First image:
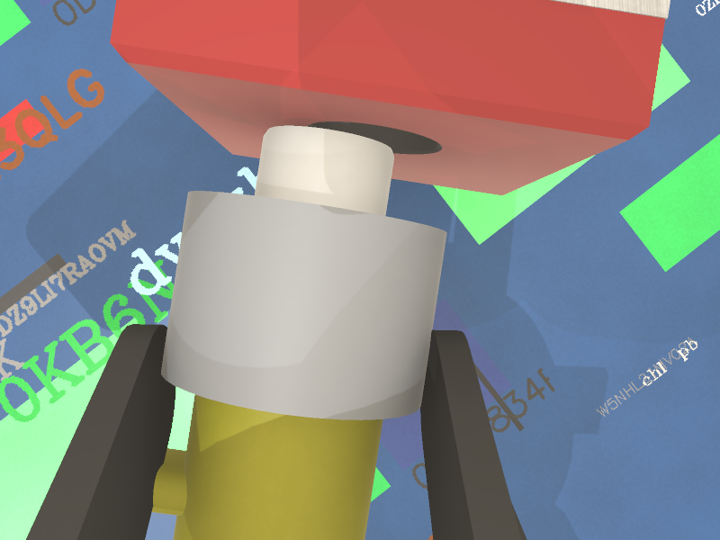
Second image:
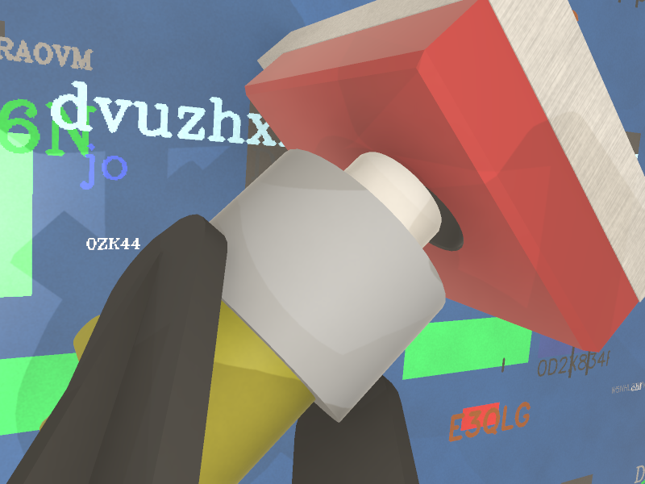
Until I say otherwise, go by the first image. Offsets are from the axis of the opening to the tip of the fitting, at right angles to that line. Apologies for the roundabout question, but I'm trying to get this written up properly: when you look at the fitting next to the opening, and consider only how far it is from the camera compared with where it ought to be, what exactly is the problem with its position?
It's too close to the camera
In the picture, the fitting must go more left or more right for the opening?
More right
